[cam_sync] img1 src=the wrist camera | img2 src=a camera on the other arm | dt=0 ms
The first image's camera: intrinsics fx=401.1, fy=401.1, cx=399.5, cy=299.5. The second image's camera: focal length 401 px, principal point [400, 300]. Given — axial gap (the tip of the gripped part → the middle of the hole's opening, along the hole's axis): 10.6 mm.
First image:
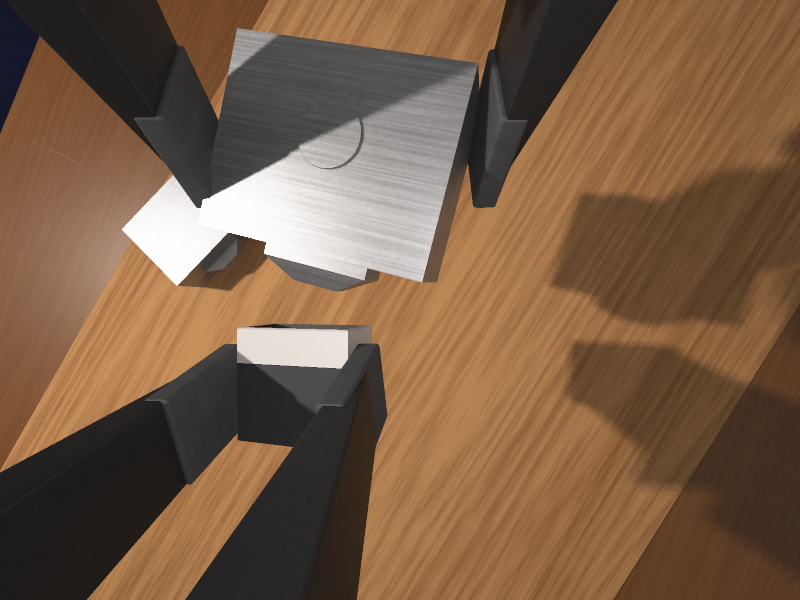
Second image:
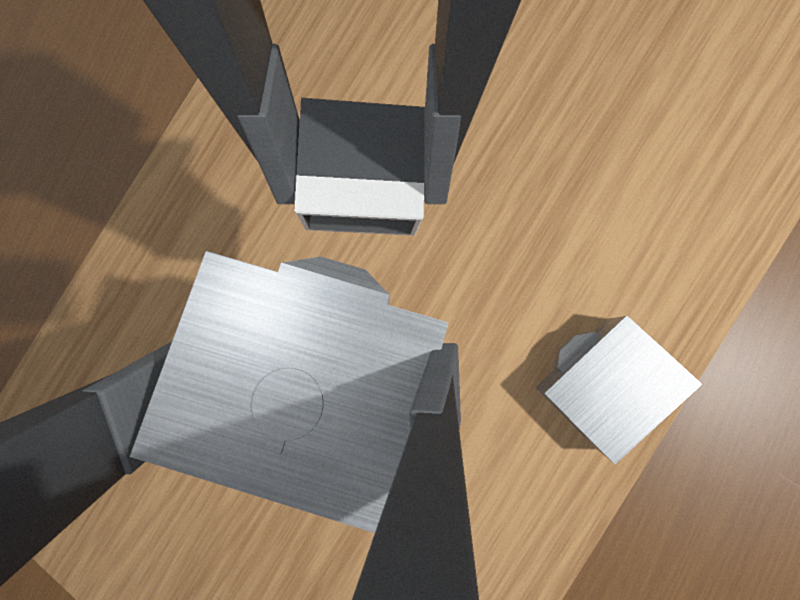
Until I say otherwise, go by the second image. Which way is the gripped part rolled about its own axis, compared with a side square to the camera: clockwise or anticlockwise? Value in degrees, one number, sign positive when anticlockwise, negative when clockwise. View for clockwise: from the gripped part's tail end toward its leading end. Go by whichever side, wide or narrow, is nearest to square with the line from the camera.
11

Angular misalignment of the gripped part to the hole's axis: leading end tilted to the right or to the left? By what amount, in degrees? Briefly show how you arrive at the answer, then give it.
Leading end at [344, 265]
50 mm back along its center line: [281, 463]
If it were straight, that would be at [336, 470]
The difference has a component of 55.4 px to the left
At about 4.27 px/mm, that's 55.4 / 4.27 = 13.0 mm
Its tail end leans asin(13.0 / 50) = 15° that way, so its leading end points to the right
=> Right, 15°

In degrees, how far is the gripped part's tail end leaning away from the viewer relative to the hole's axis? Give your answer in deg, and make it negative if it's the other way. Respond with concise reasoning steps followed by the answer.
If it were straight, the gripped part would be seen about 80° from end-on
It's seen about 80° from end-on
Its tail end leans 80 - 80 = 0°
=> 0

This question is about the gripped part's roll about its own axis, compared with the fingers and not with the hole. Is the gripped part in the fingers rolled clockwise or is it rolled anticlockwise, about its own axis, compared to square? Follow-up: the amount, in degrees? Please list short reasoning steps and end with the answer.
Across its leading end, its midline runs from [322, 258] to [366, 271]
Square in the fingers, that would run from [324, 260] to [365, 270]
So it's rolled about 15° clockwise
=> Clockwise, 15°

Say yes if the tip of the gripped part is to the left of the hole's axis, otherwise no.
Yes

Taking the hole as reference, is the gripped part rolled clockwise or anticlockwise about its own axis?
Anticlockwise

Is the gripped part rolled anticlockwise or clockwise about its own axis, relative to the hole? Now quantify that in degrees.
Anticlockwise, 5°
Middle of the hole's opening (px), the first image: [306, 326]
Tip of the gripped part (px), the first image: [318, 285]
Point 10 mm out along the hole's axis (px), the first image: [306, 287]
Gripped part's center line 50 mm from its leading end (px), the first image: [364, 88]
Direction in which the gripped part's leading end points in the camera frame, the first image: [-0.24, 0.97, 0.09]
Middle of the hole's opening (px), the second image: [360, 225]
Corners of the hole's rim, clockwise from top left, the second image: [302, 214], [416, 220], [410, 234], [309, 229]
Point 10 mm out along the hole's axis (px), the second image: [358, 263]
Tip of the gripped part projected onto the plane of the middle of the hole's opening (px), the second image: [346, 224]
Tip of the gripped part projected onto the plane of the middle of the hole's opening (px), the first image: [318, 326]

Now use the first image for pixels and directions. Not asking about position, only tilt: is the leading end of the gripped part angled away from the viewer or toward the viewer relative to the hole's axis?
Away

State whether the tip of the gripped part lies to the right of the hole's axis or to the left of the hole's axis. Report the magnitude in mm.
Right, 3.1 mm

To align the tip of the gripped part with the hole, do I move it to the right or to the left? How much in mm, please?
Left, 3.1 mm
